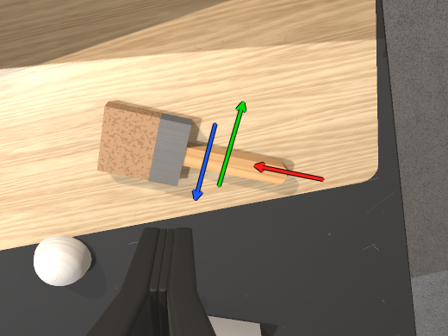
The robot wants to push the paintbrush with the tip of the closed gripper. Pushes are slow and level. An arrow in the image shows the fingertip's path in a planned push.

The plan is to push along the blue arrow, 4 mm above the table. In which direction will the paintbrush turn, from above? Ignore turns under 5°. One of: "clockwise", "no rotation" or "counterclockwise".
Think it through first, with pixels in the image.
The push goes from (215, 124) to (195, 198).
In the image, it goes mostly down.
The center of mass is at (175, 151).
The push's line passes right of the center of mass.
Pushing down, right of the center of mass, turns it clockwise.
Answer: clockwise
